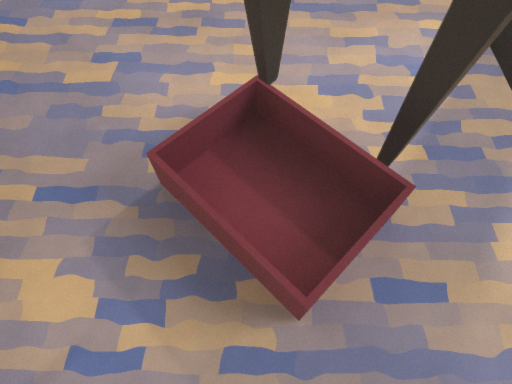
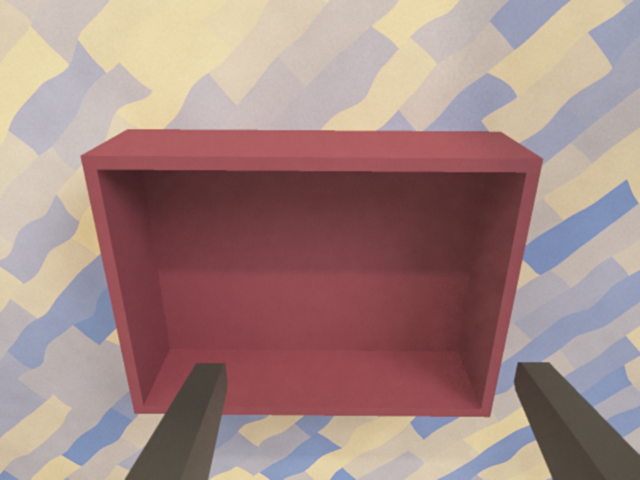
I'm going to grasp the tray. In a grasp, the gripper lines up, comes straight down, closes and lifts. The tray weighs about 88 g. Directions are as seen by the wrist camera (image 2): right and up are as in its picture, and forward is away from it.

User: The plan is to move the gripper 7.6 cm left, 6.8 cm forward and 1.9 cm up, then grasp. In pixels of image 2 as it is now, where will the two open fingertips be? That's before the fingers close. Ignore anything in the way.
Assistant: [56, 271] and [232, 270]

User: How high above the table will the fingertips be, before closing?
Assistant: 1.6 cm

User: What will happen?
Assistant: It's held firmly, and lifts cleanly.
